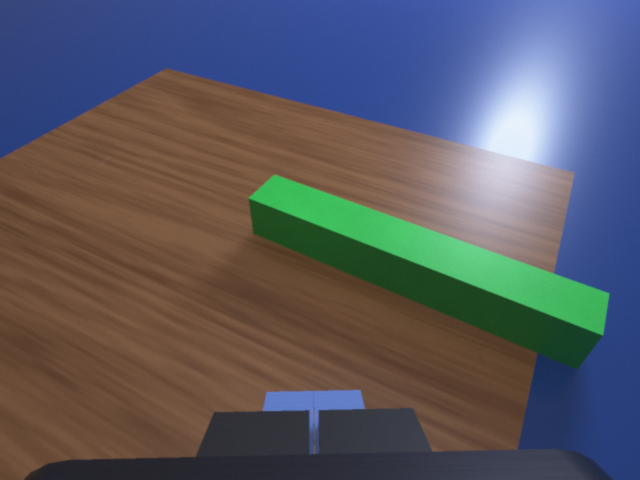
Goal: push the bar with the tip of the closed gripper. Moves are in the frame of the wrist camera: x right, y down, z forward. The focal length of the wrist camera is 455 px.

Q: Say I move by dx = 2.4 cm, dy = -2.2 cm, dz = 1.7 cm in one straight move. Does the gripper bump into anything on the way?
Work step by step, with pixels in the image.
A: Path of the gripper's tip: (314, 424) to (388, 337)
Height above the table: 1.5 cm to 1.9 cm
Nothing is in the way.
Answer: No
